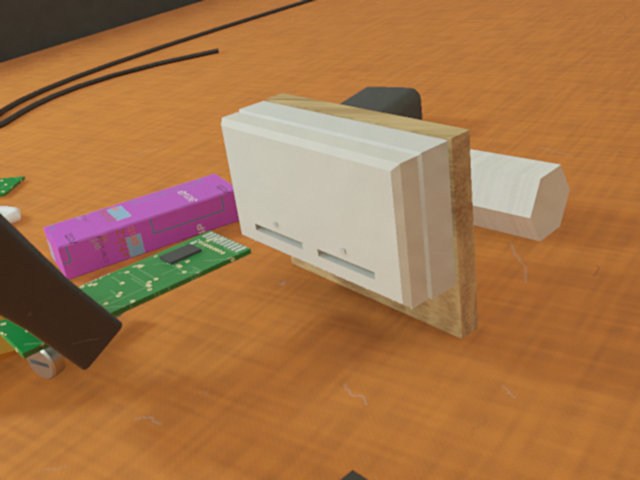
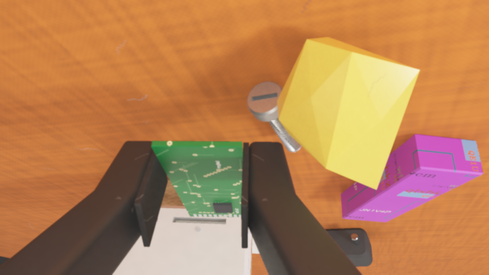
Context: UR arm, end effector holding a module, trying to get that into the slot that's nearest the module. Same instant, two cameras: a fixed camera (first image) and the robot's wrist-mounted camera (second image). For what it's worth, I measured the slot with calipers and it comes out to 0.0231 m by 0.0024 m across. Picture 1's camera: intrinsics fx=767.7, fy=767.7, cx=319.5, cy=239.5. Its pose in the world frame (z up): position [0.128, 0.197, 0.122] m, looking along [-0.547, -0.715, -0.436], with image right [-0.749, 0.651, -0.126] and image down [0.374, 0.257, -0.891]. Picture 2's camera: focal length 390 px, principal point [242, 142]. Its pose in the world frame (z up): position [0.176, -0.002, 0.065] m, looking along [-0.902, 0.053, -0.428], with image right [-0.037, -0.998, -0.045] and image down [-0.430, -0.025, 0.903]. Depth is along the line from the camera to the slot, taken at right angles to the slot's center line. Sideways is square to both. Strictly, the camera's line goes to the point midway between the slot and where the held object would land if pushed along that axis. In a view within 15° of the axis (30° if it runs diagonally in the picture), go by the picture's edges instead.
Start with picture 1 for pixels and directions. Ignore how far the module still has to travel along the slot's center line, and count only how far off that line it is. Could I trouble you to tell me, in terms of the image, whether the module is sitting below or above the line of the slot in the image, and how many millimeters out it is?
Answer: Above, 4.6 mm

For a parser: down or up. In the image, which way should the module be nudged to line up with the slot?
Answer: down

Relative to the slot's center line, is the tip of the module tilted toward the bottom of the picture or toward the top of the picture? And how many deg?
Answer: 1° down

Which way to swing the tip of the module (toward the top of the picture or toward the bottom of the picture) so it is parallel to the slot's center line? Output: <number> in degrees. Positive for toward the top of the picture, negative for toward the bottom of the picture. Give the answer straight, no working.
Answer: 1

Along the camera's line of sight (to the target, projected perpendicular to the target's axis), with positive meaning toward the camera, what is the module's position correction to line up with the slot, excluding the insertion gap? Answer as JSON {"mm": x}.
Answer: {"mm": 7.8}

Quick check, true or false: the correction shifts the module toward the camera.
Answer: True

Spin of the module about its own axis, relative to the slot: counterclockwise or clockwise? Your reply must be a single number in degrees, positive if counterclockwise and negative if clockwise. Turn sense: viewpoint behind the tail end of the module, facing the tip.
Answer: 2
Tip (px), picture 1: [230, 241]
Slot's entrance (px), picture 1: [278, 236]
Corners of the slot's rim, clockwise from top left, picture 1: [254, 223], [302, 242], [303, 250], [256, 230]
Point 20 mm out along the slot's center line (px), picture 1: [223, 262]
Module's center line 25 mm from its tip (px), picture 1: [157, 274]
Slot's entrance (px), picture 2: [199, 220]
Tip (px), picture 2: [217, 215]
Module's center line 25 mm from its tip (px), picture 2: [212, 196]
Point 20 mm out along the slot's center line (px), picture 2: [192, 207]
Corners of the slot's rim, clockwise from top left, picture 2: [173, 216], [226, 218], [225, 224], [172, 222]
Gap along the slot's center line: 11.2 mm
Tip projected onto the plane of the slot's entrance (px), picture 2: [220, 221]
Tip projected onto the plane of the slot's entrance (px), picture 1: [260, 227]
